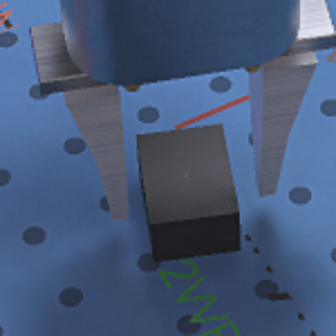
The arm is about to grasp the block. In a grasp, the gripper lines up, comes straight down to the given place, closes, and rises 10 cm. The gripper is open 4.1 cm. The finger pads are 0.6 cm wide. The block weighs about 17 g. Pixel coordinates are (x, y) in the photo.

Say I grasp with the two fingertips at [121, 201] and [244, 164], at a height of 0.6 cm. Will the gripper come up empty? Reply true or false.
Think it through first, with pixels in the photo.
Way in: clear.
The fingers overlap it by 1.3 cm from their tips.
Width at the pads: 2.9 cm
Once gripped, the pads press on it about 10° from head-on.
Weight: about 17 g
Center of mass: [188, 192], 0.7 cm horizontally from the middle of where it's gripped
The pads can hold that.
Answer: false
